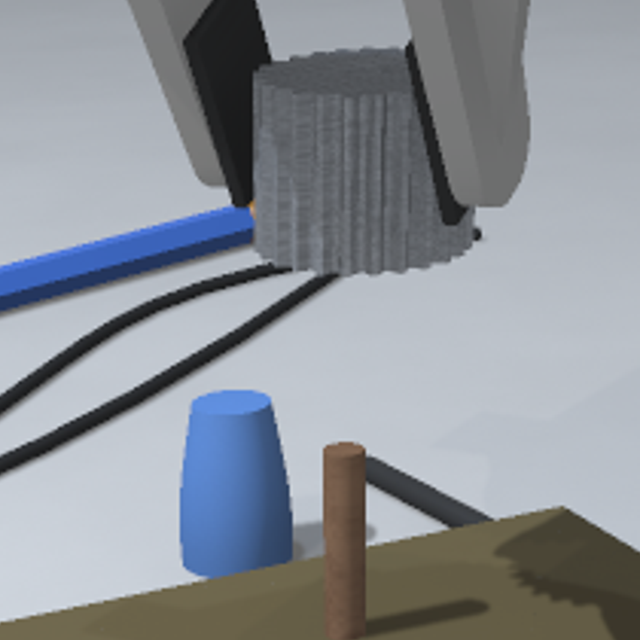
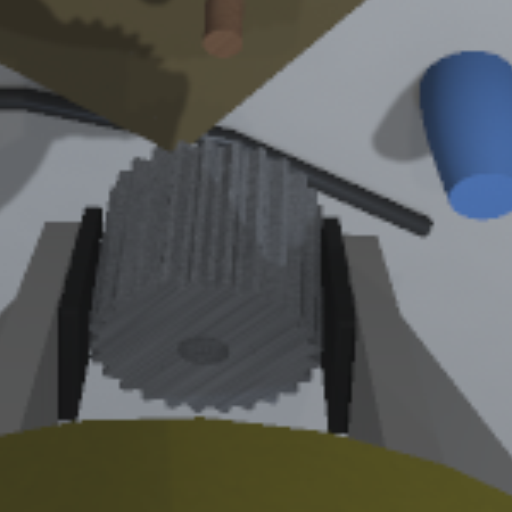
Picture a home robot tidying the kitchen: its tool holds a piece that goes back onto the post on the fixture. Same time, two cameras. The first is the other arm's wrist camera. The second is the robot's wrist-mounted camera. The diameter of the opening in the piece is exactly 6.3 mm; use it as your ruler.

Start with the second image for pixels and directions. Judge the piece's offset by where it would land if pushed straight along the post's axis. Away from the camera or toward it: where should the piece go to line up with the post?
Toward it
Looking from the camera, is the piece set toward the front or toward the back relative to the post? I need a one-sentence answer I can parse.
It is set toward the back.
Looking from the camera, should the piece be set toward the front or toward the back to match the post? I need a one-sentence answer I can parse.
It should be set toward the front.
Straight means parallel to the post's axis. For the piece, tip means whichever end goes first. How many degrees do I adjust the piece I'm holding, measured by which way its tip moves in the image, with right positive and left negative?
-2°
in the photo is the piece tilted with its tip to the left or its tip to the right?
right
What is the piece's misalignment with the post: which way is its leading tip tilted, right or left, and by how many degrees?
Right, 2 degrees
